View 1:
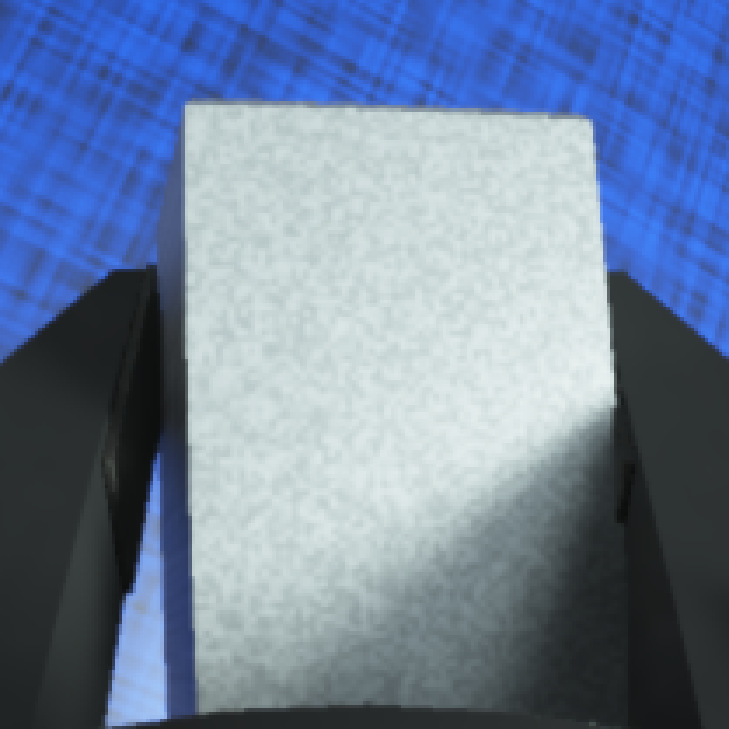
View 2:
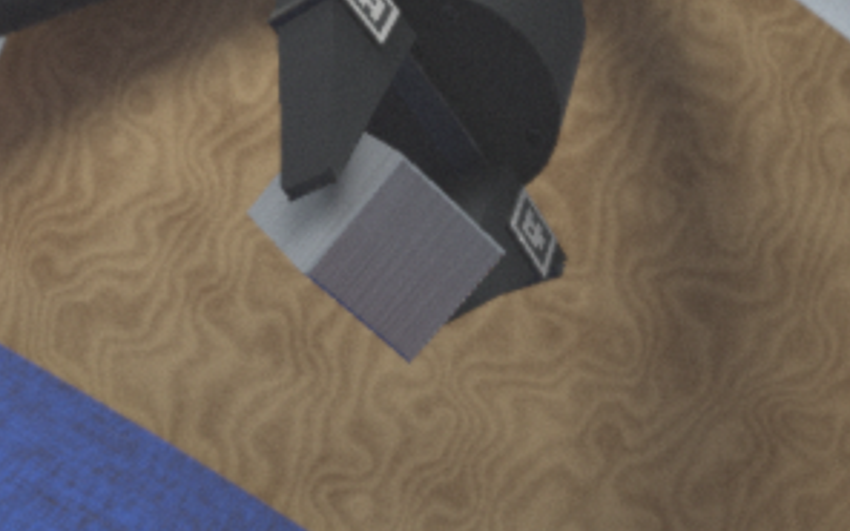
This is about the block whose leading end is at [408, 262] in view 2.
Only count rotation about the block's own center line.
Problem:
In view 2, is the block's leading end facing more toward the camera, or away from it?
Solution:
toward

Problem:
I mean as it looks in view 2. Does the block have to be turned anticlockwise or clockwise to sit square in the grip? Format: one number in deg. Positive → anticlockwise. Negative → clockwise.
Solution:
-12

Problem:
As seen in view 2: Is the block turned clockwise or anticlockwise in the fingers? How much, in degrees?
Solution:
anticlockwise, 12°

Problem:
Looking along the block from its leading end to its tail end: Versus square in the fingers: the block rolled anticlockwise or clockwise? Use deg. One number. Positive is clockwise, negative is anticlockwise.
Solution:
-12
